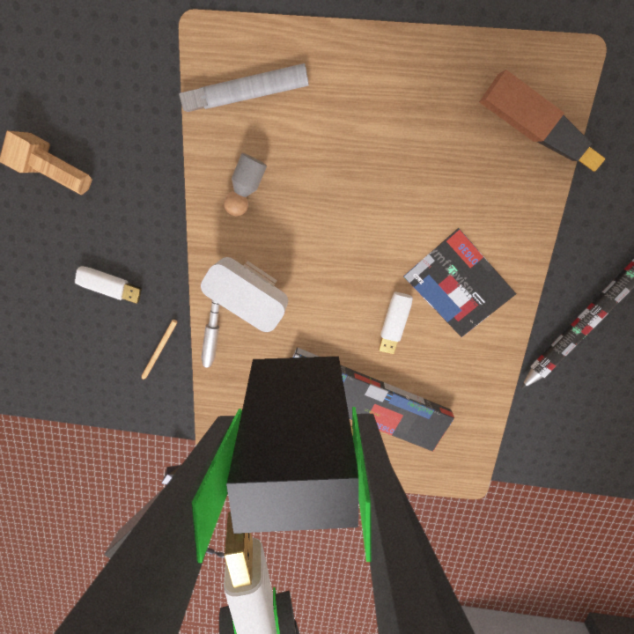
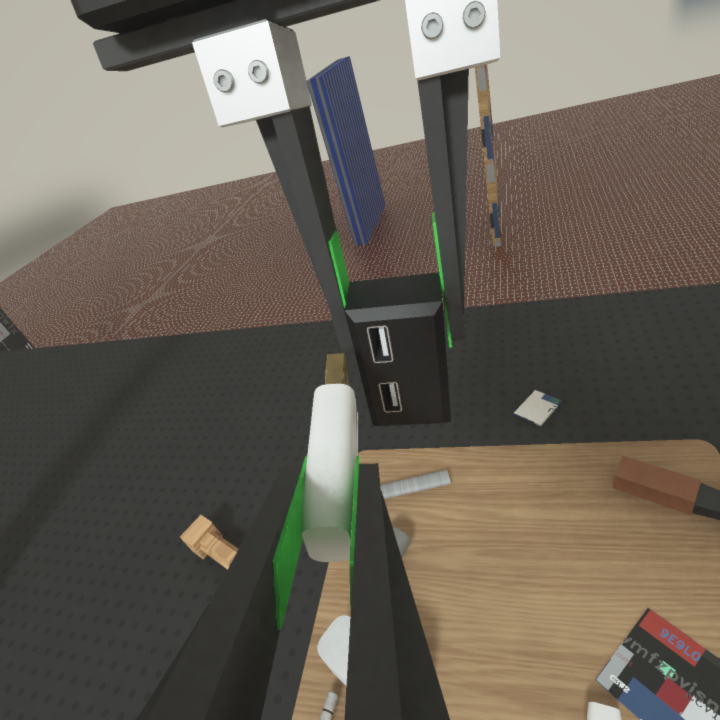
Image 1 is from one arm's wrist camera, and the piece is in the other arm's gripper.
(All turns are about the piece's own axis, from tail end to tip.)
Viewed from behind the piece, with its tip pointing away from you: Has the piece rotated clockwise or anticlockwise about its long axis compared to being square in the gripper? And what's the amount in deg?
anticlockwise, 4°
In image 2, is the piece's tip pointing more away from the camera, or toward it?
away
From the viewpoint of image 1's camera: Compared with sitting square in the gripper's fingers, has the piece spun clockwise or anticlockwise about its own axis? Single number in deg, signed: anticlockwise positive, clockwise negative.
-4
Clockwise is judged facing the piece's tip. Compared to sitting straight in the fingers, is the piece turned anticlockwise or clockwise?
clockwise
